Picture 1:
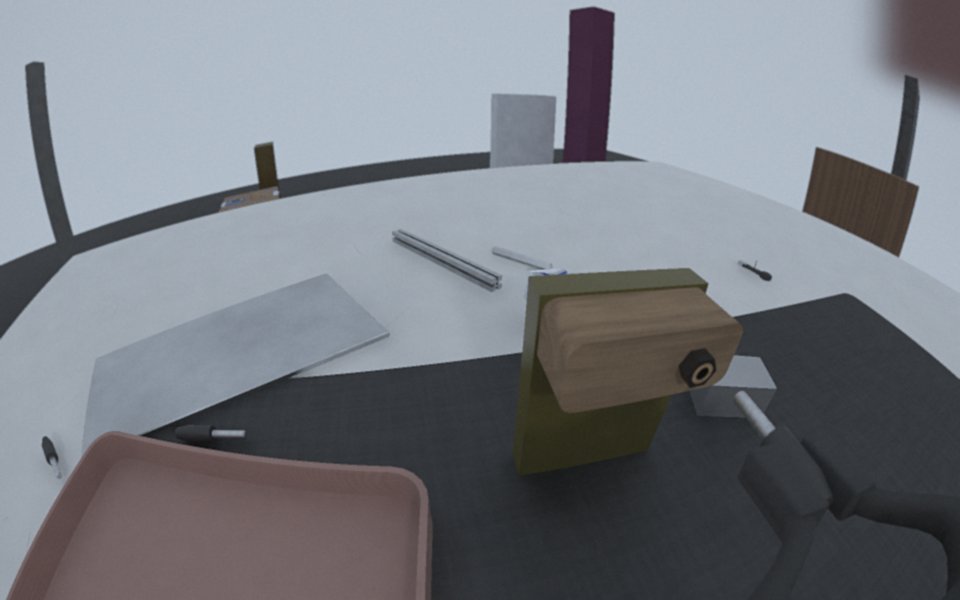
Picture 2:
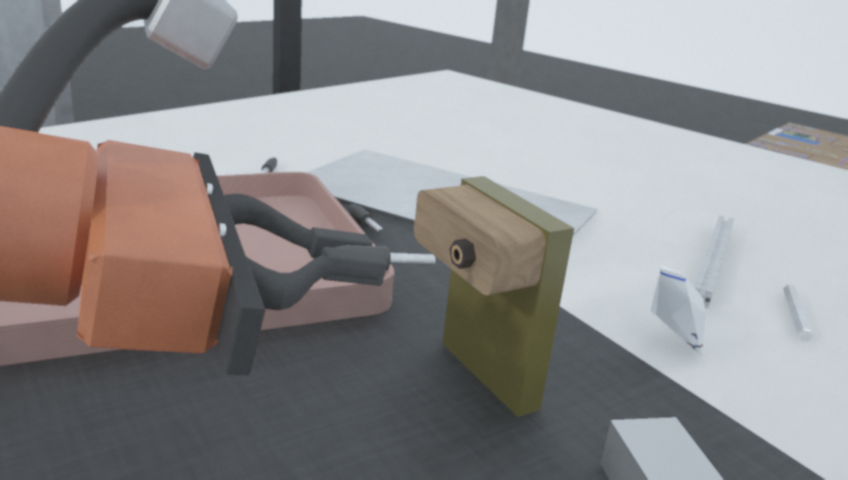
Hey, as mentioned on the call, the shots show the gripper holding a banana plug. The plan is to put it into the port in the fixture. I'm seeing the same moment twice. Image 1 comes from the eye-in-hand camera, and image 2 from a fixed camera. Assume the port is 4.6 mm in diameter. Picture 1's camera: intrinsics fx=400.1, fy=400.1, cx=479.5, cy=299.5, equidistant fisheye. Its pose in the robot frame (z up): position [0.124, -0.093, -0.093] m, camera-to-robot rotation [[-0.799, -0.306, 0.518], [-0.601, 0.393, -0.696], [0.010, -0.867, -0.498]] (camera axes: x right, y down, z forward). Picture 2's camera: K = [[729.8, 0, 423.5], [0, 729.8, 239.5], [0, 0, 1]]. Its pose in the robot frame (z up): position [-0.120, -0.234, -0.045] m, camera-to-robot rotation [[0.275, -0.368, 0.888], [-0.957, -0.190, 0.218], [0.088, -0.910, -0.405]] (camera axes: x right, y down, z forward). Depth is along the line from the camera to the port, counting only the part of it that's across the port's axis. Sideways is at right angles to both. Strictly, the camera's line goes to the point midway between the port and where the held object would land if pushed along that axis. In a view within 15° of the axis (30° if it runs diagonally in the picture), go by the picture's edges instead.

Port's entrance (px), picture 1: (702, 373)
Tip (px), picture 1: (738, 396)
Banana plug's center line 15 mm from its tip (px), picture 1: (767, 432)
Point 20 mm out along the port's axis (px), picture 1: (743, 423)
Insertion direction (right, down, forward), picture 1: [-0.16, -0.49, 0.86]
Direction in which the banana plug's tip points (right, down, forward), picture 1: [0.00, -0.39, 0.92]
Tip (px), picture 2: (434, 260)
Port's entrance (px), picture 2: (456, 254)
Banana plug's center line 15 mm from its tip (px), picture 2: (394, 259)
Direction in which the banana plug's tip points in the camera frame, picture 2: [0.91, 0.04, 0.41]
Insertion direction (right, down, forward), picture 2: [0.86, -0.13, 0.49]
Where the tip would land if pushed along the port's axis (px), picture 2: (462, 255)
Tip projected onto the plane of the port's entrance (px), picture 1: (713, 367)
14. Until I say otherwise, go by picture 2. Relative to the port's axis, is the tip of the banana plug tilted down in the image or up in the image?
Down
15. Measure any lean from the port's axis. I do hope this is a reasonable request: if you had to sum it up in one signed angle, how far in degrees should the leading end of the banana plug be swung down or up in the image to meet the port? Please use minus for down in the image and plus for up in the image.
+11°
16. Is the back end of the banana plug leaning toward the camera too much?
No
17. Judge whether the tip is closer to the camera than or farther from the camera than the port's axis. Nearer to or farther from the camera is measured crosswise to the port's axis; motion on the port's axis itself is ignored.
Closer
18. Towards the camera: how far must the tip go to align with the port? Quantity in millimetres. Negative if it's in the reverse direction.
-3.9
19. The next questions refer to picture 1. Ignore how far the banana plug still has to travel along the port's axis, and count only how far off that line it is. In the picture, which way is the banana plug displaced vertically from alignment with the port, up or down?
Up
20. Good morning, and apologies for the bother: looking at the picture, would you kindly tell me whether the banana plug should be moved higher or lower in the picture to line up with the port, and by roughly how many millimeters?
Lower, by 3.4 mm
